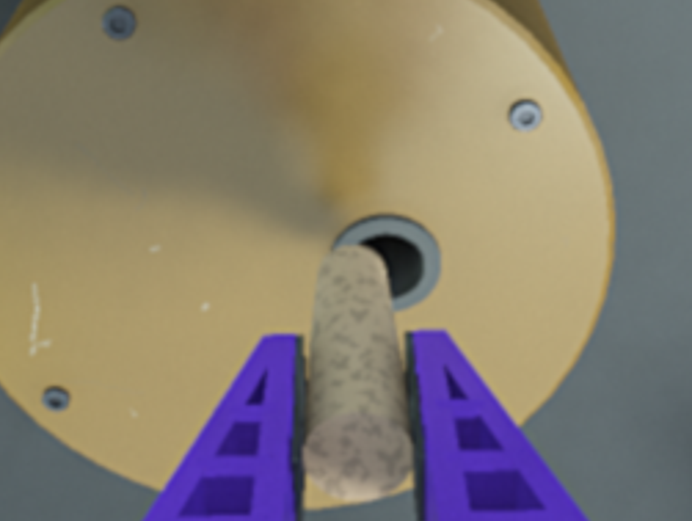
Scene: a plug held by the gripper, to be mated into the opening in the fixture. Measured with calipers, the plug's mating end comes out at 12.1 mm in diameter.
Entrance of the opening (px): [385, 267]
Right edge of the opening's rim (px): [425, 265]
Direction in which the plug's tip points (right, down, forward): [0.04, -0.47, 0.88]
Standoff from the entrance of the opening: 12.0 mm
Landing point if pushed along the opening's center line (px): [350, 232]

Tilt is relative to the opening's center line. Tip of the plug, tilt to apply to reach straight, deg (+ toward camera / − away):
3.7°

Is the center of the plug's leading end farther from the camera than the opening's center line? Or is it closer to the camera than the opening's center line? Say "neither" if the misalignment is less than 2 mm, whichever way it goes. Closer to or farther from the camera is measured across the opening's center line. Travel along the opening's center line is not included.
Closer

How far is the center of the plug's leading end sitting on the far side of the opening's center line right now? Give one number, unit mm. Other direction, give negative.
-6.7

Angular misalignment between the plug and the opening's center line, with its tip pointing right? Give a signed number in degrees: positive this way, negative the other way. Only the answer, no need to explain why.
-0.2
